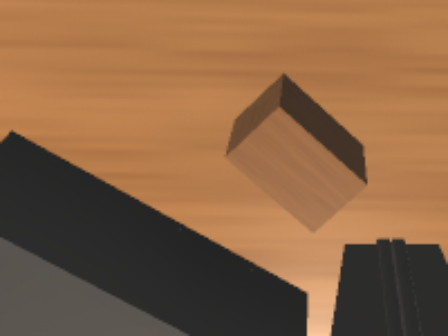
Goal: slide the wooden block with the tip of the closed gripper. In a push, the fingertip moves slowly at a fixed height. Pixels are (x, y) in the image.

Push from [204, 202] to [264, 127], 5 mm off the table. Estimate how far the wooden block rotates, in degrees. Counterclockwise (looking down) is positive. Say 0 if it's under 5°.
-43
